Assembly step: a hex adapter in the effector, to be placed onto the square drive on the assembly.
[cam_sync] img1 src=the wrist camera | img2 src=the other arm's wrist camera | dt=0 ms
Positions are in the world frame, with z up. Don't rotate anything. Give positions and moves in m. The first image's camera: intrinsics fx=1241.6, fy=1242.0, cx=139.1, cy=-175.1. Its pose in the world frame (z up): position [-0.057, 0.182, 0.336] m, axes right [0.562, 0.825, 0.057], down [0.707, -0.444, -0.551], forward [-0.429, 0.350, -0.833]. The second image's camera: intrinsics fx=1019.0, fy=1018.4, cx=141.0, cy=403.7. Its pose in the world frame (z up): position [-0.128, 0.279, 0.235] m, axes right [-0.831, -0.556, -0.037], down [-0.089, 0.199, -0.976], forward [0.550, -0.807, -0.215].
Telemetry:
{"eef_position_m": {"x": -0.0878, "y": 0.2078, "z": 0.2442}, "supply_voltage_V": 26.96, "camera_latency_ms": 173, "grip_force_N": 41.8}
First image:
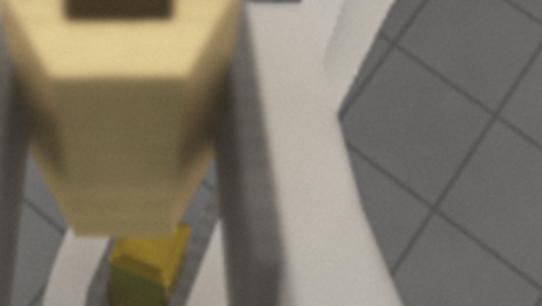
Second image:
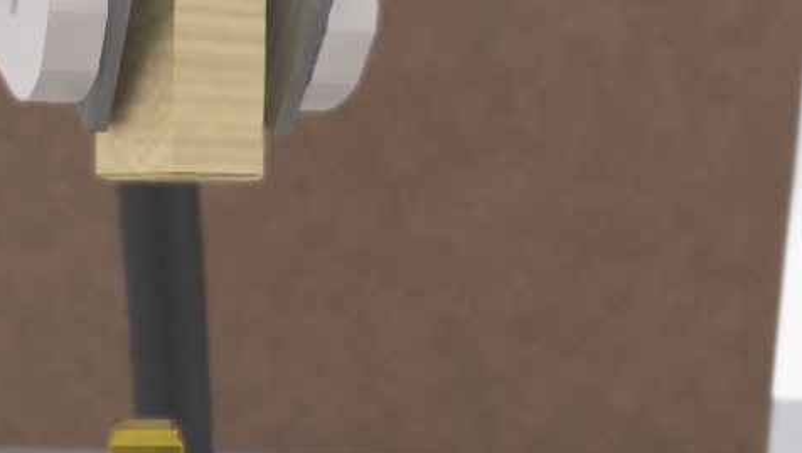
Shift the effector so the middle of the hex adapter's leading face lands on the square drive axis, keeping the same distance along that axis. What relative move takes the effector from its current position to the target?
{"x": 0.0023, "y": 0.0017, "z": 0.0001}

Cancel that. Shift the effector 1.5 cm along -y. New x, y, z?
{"x": -0.0878, "y": 0.1928, "z": 0.2442}

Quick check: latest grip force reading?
41.8 N
